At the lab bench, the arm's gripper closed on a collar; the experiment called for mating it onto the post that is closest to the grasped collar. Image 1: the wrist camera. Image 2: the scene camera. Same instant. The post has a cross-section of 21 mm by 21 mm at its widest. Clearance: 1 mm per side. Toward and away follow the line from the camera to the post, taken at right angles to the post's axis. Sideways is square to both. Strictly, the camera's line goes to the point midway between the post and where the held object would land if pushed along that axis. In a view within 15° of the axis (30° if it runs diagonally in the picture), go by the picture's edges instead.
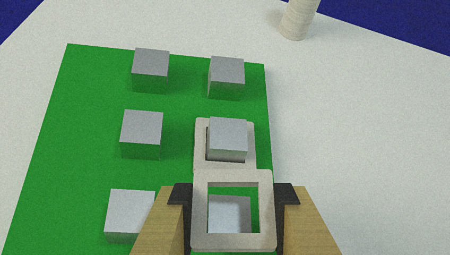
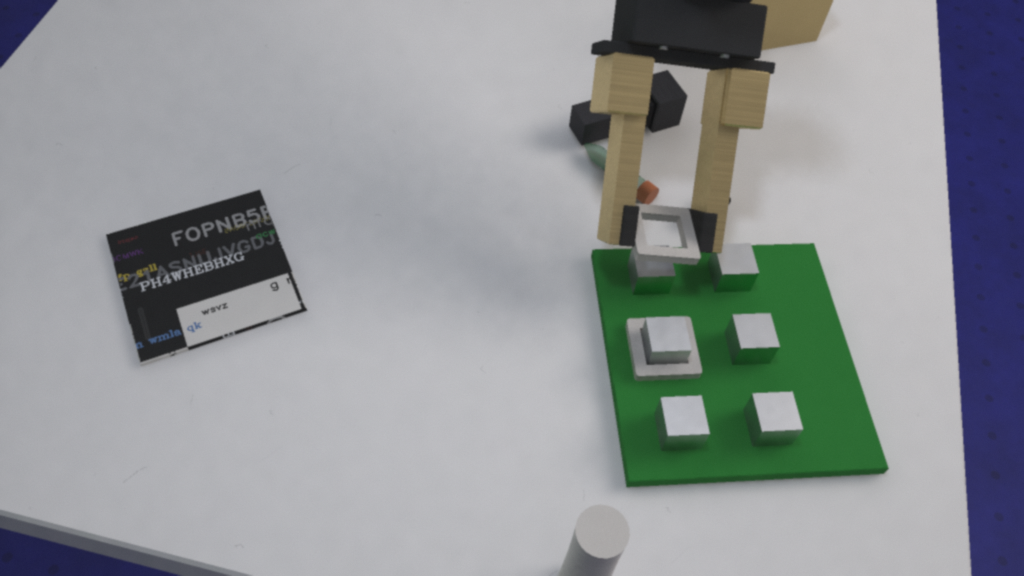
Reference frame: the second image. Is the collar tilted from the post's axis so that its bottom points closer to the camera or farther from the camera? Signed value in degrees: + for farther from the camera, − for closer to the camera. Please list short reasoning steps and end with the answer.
If it were straight, the collar would be seen about 39° from end-on
It's seen about 45° from end-on
Its tail end leans 45 - 39 = 6° farther from the camera, so its bottom points closer to the camera
So: -6
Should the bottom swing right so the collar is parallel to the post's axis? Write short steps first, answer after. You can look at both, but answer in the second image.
Bottom at [660, 236]
10 mm back along its center line: [666, 225]
If it were straight, that would be at [664, 225]
The difference has a component of 2.6 px right
At about 1.88 px/mm, that's 2.6 / 1.88 = 1.4 mm
Its tail end leans asin(1.4 / 10) = 8° that way, so its bottom points left
So: yes
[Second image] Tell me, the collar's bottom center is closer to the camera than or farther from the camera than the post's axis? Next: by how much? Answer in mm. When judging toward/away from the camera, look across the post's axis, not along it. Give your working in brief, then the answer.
The second image: bottom at [660, 236], post at [653, 260]
The first image: bottom at [233, 211], post at [229, 215]
Let g be the gap along the axis, d the offset away from the second image's camera, and s the offset to the right in the second image
s ≈ -0.4 mm
In the second image it looks 13.6 mm out along the axis: 0.61 g + 0.79 d = 13.6
In the first image it looks 2.4 mm out along the axis: 0.38 g - 0.92 d - 0.02 s = 2.4
Solving: g = 16.7 mm, d = 4.3 mm
So: farther, 4.3 mm
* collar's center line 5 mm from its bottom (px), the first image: [233, 207]
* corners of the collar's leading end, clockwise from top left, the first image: [194, 174], [270, 174], [275, 252], [191, 252]
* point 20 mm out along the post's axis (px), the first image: [237, 199]
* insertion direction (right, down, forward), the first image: [-0.15, 0.55, 0.82]
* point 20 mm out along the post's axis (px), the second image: [660, 239]
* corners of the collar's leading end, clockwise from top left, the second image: [624, 209], [685, 214], [697, 265], [634, 260]
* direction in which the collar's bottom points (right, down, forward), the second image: [-0.21, 0.59, 0.78]
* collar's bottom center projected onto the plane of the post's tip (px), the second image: [655, 254]
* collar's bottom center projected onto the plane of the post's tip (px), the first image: [227, 223]
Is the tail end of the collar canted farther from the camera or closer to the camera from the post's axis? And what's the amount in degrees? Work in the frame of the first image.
closer, 5°
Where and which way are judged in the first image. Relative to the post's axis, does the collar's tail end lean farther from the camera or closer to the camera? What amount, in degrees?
closer, 5°
